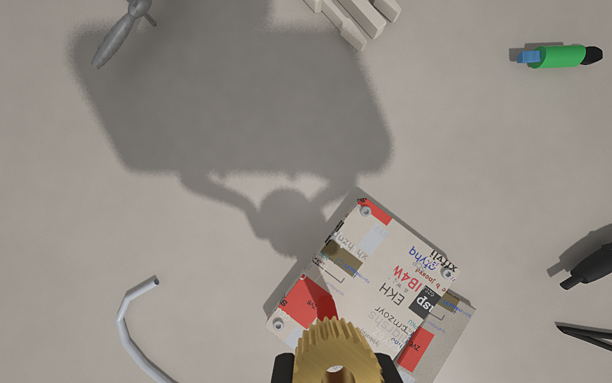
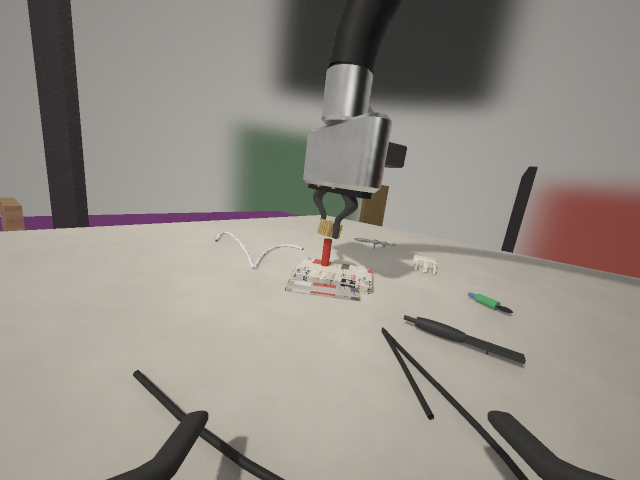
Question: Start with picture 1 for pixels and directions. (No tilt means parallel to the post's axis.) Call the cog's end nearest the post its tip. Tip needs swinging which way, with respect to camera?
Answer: Toward the camera.
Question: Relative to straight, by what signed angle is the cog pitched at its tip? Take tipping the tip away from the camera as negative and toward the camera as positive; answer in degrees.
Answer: -11°
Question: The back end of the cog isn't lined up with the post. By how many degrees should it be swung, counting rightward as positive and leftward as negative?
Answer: -2°
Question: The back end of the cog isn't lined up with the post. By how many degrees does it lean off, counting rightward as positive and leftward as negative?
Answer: +2°
